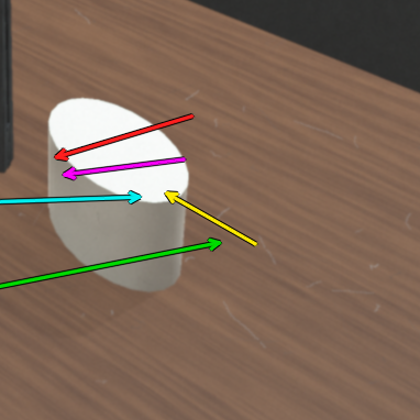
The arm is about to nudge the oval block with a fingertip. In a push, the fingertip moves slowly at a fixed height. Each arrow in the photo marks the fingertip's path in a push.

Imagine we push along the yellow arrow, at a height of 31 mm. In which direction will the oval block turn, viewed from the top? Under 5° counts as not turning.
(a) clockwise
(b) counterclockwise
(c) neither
c
